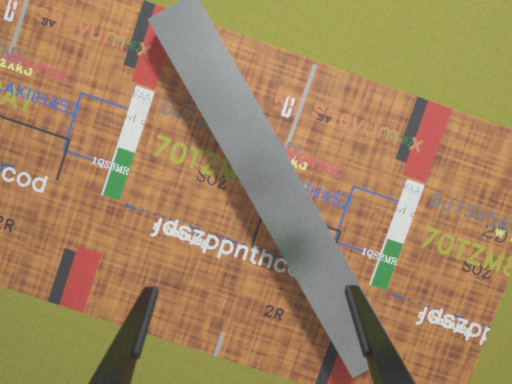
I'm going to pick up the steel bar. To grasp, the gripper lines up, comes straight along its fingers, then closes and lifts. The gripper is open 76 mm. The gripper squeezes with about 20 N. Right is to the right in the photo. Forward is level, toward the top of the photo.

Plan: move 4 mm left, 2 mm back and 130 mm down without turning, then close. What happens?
A finger hits the steel bar on the way in.
